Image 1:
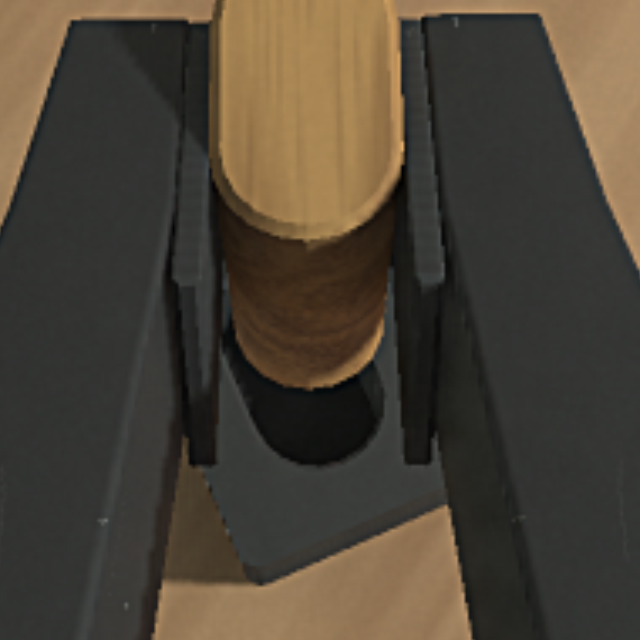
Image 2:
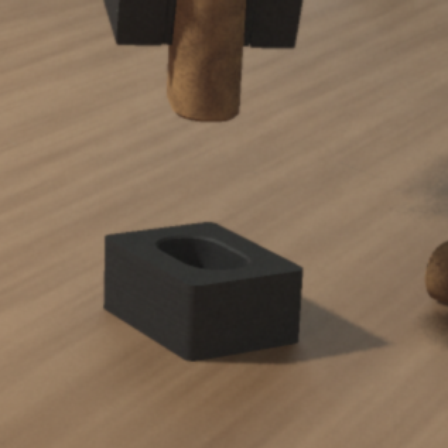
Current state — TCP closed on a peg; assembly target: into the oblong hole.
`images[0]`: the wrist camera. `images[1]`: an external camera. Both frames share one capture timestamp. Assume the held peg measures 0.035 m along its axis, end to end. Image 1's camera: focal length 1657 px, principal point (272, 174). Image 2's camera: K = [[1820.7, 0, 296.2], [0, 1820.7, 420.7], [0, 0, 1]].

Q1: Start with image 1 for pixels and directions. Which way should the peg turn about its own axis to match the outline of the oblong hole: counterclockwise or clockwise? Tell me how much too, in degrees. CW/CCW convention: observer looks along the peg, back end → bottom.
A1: 23 degrees counterclockwise
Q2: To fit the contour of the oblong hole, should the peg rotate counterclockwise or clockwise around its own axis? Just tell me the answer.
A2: Counterclockwise
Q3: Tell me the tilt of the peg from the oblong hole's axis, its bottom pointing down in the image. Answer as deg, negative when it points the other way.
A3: 3
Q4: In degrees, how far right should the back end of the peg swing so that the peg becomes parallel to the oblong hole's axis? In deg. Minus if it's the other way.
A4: 0
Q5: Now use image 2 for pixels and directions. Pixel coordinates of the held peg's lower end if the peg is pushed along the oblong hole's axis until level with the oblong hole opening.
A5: (196, 253)
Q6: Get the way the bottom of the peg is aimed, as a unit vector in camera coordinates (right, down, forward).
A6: [-0.07, 0.90, 0.43]
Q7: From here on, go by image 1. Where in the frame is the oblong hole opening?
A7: (296, 359)
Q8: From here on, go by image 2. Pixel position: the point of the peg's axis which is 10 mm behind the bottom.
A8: (205, 53)
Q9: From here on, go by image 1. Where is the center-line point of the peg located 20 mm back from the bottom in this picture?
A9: (306, 171)
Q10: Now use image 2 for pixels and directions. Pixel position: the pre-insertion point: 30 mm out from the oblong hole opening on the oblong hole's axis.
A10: (209, 97)
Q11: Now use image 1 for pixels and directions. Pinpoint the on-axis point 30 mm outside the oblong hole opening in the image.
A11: (292, 268)
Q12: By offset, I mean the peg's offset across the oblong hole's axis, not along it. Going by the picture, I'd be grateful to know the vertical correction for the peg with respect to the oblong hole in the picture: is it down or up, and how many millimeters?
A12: Down, 1 mm
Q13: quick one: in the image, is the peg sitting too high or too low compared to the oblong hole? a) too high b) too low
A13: a
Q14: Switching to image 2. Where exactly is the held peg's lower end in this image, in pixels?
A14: (202, 107)
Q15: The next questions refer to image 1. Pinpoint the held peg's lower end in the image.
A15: (308, 267)
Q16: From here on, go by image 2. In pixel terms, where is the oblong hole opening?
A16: (202, 252)
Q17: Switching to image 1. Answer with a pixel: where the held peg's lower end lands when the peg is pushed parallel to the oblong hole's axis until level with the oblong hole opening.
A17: (309, 352)
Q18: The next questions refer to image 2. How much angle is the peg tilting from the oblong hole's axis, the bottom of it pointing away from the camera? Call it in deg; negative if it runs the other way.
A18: 3
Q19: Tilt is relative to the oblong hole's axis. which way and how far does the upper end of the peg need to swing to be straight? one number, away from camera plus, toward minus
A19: +3°
